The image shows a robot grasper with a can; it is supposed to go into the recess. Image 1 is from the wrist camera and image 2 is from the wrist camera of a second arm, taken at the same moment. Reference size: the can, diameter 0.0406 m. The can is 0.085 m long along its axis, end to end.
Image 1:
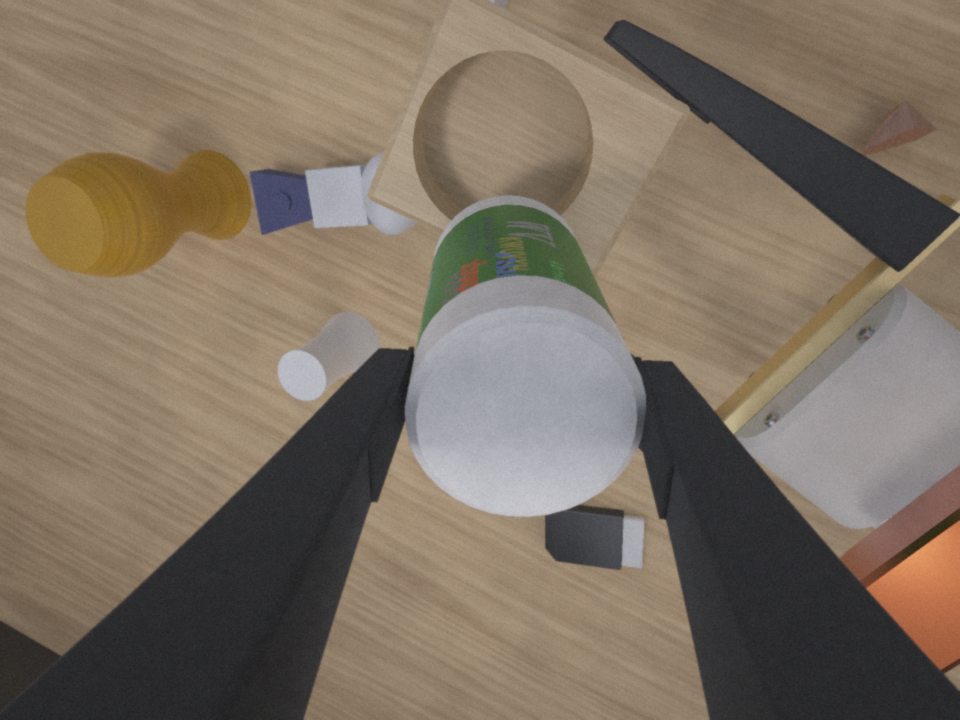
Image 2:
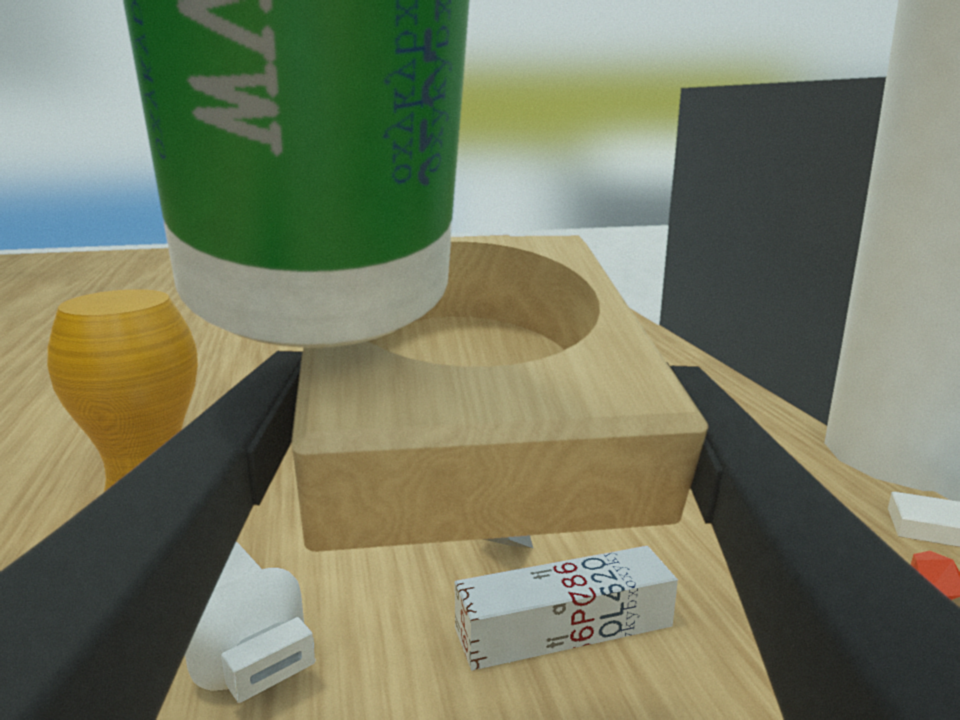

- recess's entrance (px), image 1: (502, 149)
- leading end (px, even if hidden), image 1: (506, 267)
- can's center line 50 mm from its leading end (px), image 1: (515, 339)
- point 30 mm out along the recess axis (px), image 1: (497, 169)
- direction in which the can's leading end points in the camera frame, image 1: [0.00, -0.42, 0.91]
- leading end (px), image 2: (317, 279)
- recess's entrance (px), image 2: (468, 294)
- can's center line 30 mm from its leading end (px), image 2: (307, 79)
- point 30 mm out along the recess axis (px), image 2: (476, 131)
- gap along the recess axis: 10.9 mm
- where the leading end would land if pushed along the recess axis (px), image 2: (322, 339)
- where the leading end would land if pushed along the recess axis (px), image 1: (508, 256)
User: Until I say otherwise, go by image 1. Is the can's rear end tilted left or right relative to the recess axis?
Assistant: right
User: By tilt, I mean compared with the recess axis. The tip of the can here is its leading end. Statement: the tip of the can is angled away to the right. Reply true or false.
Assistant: false
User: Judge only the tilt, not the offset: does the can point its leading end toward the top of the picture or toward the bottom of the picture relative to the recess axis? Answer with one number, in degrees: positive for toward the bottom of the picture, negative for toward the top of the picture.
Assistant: 0
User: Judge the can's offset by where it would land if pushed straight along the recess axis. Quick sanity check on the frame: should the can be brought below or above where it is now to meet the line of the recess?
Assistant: Above
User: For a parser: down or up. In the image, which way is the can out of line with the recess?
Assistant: down
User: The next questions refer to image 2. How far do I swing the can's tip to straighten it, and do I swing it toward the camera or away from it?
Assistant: 3°, toward the camera
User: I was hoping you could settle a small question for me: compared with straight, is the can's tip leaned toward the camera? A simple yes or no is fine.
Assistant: No
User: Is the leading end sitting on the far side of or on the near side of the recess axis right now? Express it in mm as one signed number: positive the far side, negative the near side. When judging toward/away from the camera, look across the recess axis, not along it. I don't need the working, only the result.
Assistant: -15.8
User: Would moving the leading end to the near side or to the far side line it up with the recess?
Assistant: far side
